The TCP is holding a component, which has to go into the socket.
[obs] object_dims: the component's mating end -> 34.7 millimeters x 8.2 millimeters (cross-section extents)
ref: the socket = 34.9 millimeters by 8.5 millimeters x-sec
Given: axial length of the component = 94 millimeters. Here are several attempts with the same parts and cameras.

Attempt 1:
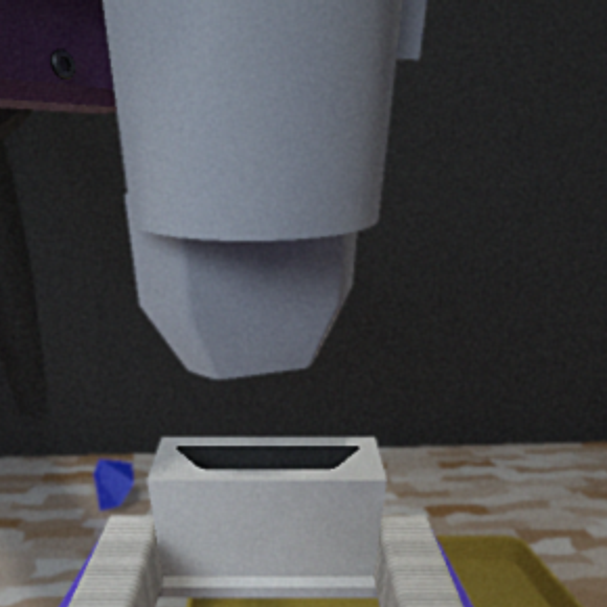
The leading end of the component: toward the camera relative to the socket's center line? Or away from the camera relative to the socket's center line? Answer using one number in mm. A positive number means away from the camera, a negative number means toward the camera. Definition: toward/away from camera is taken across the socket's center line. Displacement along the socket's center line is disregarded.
-2
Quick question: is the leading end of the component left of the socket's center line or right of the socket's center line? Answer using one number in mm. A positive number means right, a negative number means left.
-1
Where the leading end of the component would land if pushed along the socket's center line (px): (261, 462)

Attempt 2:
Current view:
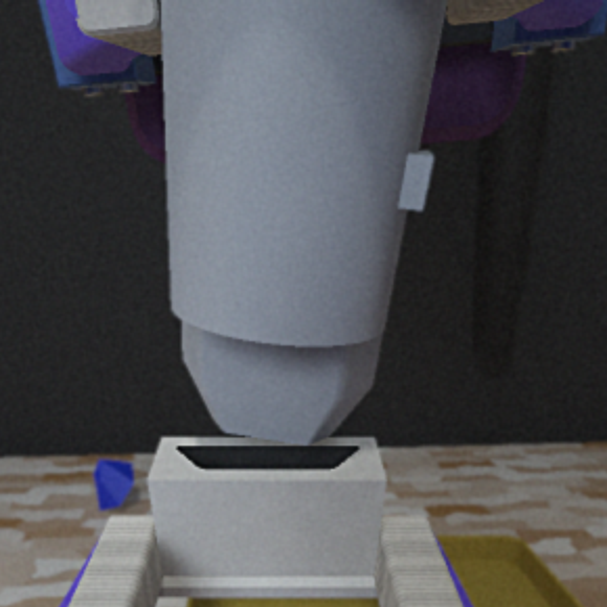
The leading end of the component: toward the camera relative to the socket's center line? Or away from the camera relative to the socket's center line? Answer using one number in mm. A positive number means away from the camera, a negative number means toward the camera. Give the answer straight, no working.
3
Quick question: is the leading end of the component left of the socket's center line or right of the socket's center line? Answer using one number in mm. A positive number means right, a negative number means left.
0
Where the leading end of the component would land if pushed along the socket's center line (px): (268, 449)

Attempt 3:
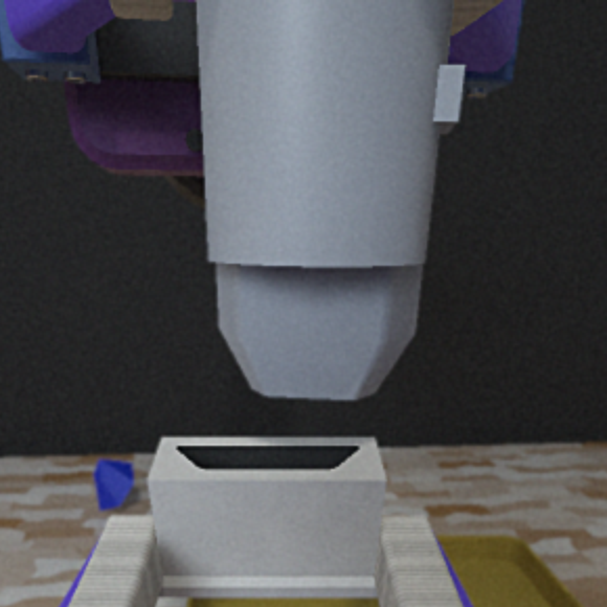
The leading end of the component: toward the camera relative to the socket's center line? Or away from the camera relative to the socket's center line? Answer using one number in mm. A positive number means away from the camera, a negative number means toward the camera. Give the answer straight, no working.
4
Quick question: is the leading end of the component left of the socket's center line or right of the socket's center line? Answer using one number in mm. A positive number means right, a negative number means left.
8
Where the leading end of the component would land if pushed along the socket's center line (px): (309, 446)
